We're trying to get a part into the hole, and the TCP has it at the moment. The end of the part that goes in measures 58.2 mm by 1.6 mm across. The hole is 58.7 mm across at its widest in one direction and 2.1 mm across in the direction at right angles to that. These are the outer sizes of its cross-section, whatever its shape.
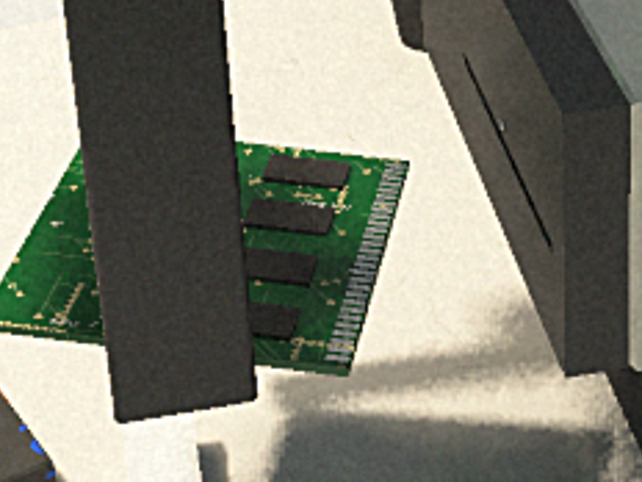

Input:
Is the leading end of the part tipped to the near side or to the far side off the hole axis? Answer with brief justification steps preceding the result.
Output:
If it were straight, the part would be seen about 83° from end-on
It's seen about 97° from end-on
Its back end leans 97 - 83 = 14° to the far side, so its leading end points to the near side
Final answer: near side
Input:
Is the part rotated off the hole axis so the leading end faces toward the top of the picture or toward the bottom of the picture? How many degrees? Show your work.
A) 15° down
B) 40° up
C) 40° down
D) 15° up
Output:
Leading end at (382, 260)
50 mm back along its center line: (87, 225)
If it were straight, that would be at (74, 308)
The difference has a component of 80.5 px toward the top of the picture
At about 6.25 px/mm, that's 80.5 / 6.25 = 12.9 mm
Its back end leans asin(12.9 / 50) = 15° that way, so its leading end points toward the bottom of the picture
Final answer: A
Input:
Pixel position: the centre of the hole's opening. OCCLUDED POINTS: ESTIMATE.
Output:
(504, 145)
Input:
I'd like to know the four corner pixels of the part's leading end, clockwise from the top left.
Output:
(409, 163), (408, 171), (350, 373), (350, 365)
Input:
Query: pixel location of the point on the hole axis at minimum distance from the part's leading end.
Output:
(377, 163)
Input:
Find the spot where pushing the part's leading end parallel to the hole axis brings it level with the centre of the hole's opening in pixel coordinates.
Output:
(505, 241)
